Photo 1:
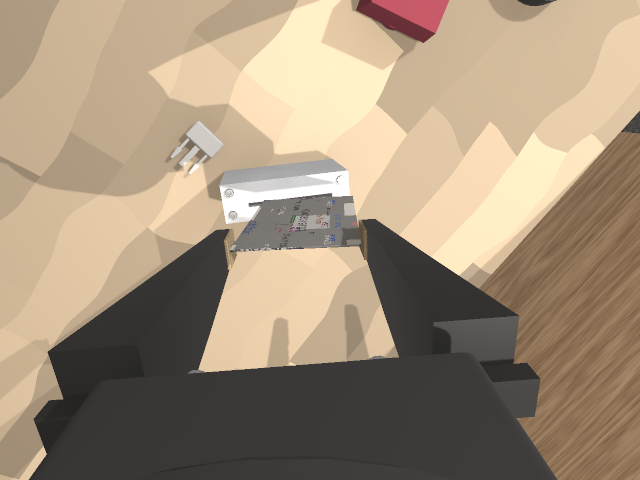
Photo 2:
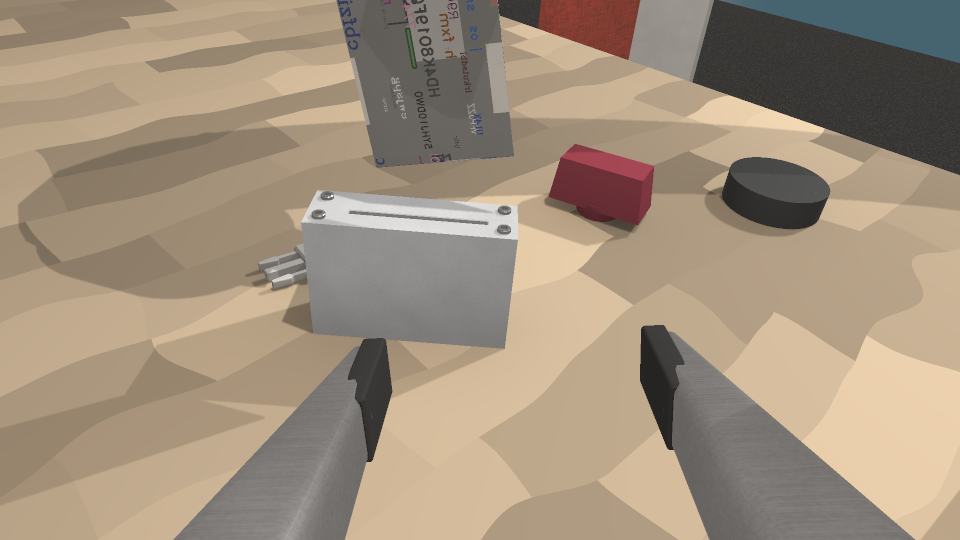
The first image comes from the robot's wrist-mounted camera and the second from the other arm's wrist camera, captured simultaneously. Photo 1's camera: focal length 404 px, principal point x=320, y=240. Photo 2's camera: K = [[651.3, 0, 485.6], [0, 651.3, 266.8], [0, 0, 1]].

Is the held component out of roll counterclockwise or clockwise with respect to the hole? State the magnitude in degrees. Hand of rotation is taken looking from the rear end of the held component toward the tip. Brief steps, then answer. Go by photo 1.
Across its tip, its midline runs from x=266, y=200 to x=350, y=196
Matched to the hole, that would run from x=266, y=201 to x=350, y=195
So it's rolled about 2° clockwise
=> clockwise, 2 degrees

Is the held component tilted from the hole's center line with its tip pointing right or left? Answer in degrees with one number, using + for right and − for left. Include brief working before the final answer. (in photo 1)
Tip at x=308, y=198
50 mm back along its center line: x=301, y=222
If it were straight, that would be at x=321, y=221
The difference has a component of 19.3 px left
At about 2.02 px/mm, that's 19.3 / 2.02 = 9.6 mm
Its rear end leans asin(9.6 / 50) = 11° that way, so its tip points right
=> 11

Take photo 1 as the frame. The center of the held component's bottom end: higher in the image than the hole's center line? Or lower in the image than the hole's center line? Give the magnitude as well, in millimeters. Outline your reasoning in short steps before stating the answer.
Tip at x=308, y=198, hole at x=290, y=200
Gap along the axis ≈ 22.8 mm
Pushed straight in, it lands at x=303, y=190
Its miss has a component of 8.9 px up in the image
Scale that way ≈ 1.48 px/mm
Offset = 8.9 / 1.48 = 6.0 mm
=> higher, 6.0 mm

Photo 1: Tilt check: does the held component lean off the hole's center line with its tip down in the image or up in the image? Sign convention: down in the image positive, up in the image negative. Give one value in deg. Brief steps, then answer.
Tip at x=308, y=198
50 mm back along its center line: x=301, y=222
If it were straight, that would be at x=321, y=221
The difference has a component of 0.7 px down in the image
At about 1.95 px/mm, that's 0.7 / 1.95 = 0.4 mm
Its rear end leans asin(0.4 / 50) = 0° that way
=> 0
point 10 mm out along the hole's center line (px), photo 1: x=292, y=203
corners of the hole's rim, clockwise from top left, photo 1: x=248, y=203, x=331, y=193, x=332, y=196, x=248, y=207
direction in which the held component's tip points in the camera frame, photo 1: [0.04, -0.33, 0.94]
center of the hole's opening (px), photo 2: x=418, y=217
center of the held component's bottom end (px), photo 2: x=444, y=161
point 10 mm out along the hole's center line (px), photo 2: x=418, y=195
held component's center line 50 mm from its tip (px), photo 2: x=421, y=29
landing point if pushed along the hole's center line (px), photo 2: x=442, y=212
